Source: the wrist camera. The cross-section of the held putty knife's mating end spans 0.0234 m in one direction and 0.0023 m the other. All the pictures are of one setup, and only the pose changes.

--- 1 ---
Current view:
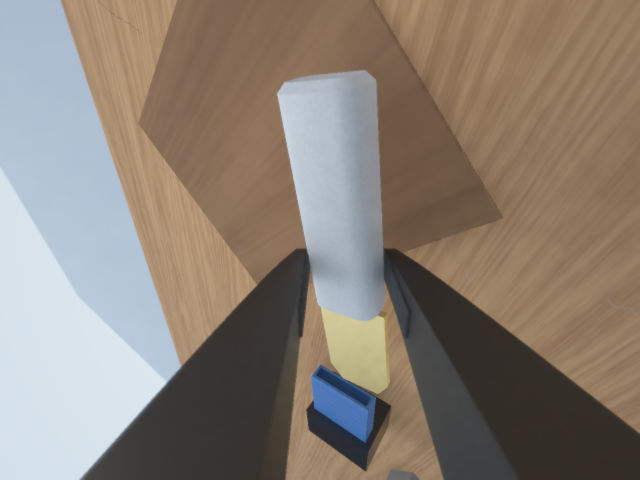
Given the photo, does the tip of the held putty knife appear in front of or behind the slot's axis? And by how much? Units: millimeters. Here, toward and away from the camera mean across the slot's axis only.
In front, 6 mm

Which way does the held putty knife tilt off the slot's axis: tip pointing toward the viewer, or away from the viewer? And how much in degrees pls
Toward, 3°

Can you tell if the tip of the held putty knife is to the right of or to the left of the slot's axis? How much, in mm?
Right, 7 mm

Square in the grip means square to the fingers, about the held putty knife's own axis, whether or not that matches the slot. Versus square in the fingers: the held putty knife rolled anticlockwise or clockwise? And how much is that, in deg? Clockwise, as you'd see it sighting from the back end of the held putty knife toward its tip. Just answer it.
Clockwise, 31°

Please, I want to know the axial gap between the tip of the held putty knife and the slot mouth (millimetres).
13 mm

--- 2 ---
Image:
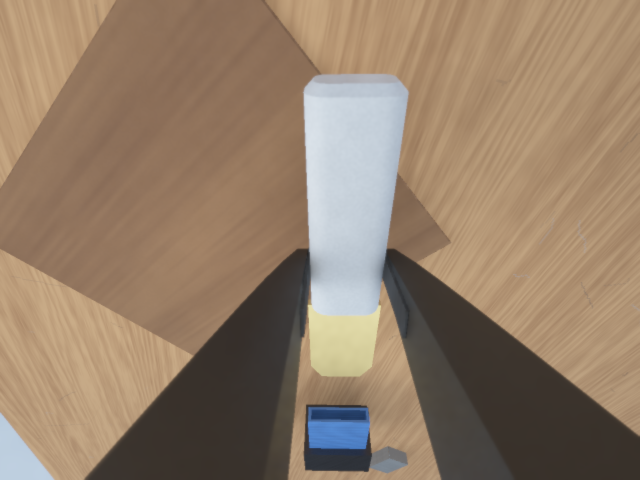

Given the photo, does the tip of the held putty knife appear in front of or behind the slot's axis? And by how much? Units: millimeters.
0 mm

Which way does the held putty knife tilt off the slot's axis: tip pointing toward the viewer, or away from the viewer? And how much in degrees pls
0°

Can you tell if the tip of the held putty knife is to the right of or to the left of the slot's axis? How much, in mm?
0 mm

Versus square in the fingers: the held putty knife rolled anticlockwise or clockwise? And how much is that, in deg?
0°

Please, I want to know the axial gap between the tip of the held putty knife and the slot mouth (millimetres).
33 mm

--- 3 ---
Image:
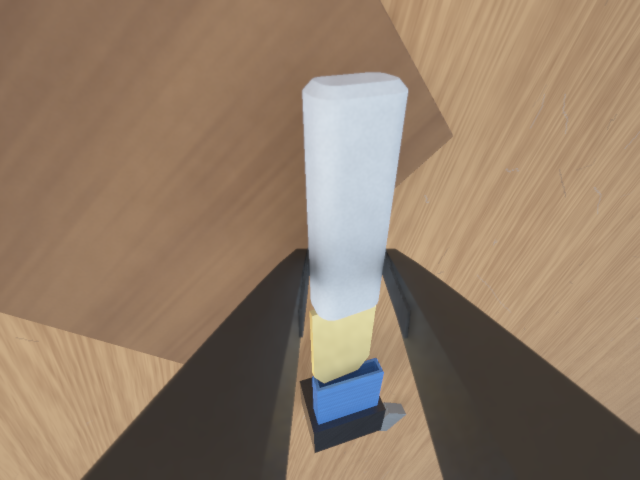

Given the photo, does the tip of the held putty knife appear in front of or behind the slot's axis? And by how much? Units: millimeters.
In front, 1 mm

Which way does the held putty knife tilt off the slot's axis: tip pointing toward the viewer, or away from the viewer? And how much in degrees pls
Toward, 1°

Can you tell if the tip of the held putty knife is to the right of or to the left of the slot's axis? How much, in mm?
Left, 3 mm

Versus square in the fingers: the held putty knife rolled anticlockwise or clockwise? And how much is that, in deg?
Anticlockwise, 24°

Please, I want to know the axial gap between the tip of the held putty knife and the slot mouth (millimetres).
0 mm

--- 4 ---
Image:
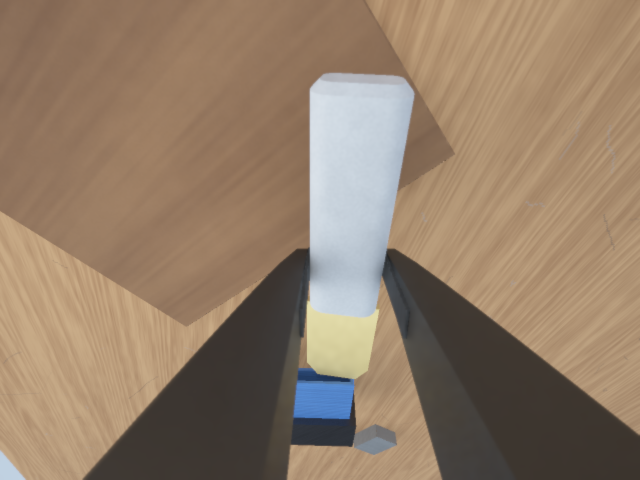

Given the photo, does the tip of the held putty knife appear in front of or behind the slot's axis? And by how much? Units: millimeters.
Behind, 1 mm

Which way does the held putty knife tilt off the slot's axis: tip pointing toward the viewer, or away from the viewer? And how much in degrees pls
0°

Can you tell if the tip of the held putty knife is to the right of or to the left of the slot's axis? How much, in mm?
Right, 7 mm

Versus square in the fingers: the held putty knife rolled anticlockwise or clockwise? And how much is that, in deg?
Clockwise, 7°

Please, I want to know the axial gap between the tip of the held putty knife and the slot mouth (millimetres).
1 mm

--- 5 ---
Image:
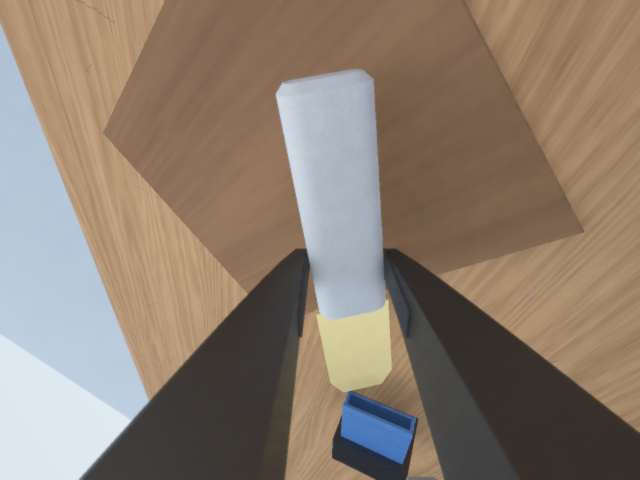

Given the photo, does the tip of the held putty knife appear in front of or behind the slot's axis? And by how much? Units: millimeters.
Behind, 1 mm

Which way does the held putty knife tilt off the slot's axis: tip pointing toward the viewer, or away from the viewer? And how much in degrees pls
Toward, 3°

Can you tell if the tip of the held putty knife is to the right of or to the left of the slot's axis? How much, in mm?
Left, 8 mm

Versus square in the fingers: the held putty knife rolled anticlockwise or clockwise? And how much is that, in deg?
Anticlockwise, 9°

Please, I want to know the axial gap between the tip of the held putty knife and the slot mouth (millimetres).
13 mm
